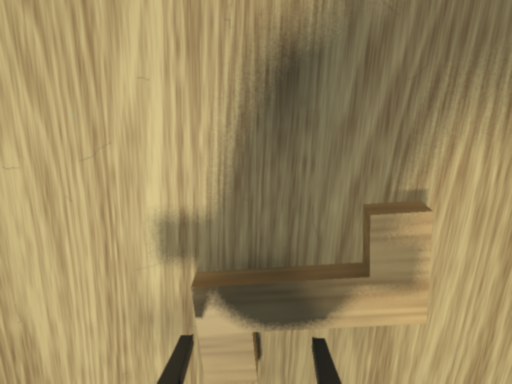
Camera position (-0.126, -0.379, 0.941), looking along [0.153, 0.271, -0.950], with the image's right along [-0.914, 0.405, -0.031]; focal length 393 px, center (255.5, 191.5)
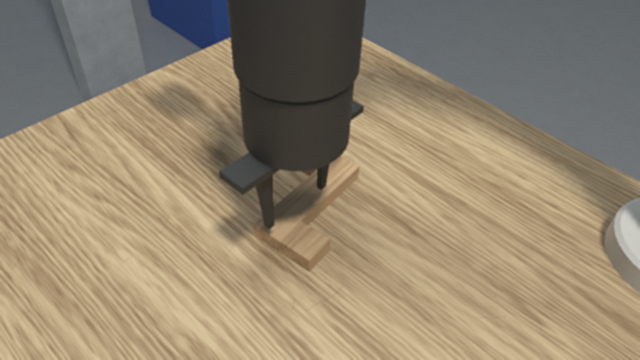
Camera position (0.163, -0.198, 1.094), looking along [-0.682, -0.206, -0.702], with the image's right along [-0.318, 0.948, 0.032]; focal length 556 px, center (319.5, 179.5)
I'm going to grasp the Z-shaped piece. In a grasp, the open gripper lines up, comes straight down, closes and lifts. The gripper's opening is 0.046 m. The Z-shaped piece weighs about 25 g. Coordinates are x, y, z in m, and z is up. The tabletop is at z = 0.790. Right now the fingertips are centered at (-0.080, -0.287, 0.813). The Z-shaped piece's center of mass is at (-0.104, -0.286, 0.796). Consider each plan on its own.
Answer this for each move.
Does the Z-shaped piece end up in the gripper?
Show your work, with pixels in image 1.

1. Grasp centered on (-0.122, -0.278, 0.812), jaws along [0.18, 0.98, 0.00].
Open fingertips: (351, 270) and (370, 369)
Their height above the table: 0.022 m
Way in: clear.
Between the pads: nothing. They close 0.010 m short of it.
Answer: No.

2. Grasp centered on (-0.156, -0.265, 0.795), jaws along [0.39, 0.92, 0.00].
Open fingertips: (448, 246) and (433, 341)
Their height above the table: 0.005 m
Way in: clear.
Between the pads: nothing. They close 0.005 m to the side of it.
Answer: No.

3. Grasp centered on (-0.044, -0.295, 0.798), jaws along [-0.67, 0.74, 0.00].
Open fingertips: (119, 310) and (218, 348)
Their height above the table: 0.008 m
Way in: a finger hits the Z-shaped piece at (221, 350).
Answer: No.

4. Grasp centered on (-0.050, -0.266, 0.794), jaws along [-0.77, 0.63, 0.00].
Open fingertips: (165, 357) and (262, 381)
Their height above the table: 0.004 m
Way in: clear.
The fingers overlap it by 0.008 m from their tips.
They meet a corner or a slope.
That's too steep for friction to hold.
Answer: No.

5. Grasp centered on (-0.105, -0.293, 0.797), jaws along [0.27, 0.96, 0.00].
Open fingertips: (296, 234) and (309, 331)
Their height above the table: 0.007 m
Way in: clear.
The fingers overlap it by 0.005 m from their tips.
Width at the pads: 0.022 m
Once gripped, the pads press on it head-on.
Weight: about 25 g
Center of mass: (307, 297), 0.001 m horizontally from the middle of where it's gripped
The pads can hold that.
Answer: Yes.

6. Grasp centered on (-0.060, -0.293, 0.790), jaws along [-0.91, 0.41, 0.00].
Open fingertips: (158, 309) and (260, 312)
Their height above the table: 0.000 m
Way in: a finger hits the Z-shaped piece at (261, 324).
Answer: No.
